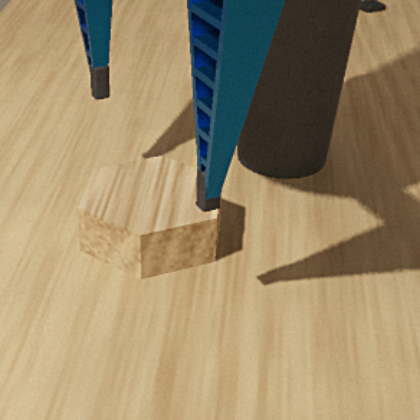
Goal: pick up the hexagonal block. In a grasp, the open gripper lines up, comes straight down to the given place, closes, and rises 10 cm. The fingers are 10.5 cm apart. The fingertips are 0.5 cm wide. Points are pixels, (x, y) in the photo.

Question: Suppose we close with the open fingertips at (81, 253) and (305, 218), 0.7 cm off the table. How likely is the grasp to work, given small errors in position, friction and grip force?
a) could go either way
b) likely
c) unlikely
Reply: a
